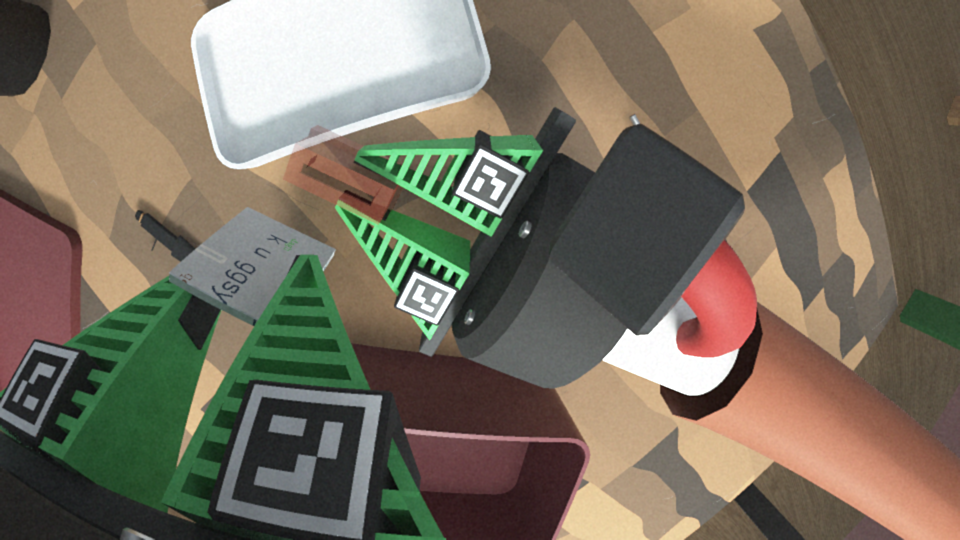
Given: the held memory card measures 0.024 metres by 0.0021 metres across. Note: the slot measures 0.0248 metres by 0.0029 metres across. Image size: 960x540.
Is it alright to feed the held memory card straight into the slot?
Yes. It's lined up and straight, so push it straight in.

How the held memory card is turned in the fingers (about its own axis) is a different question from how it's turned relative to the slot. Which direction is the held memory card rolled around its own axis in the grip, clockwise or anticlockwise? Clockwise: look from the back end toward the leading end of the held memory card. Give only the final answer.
Clockwise

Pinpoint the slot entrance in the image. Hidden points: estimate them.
x=336, y=184

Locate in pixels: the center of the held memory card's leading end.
x=289, y=231

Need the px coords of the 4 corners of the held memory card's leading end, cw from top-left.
x=247, y=206, x=336, y=248, x=333, y=255, x=246, y=213

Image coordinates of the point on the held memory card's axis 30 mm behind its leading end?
x=227, y=300

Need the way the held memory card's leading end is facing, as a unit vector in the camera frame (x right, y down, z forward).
[0.00, -0.47, 0.88]

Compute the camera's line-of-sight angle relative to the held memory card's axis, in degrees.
34°

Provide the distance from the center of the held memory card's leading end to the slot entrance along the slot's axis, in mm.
36.1 mm

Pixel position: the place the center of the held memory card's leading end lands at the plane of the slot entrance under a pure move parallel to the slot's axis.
x=336, y=184

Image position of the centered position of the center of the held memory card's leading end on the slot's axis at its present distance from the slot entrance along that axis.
x=289, y=230
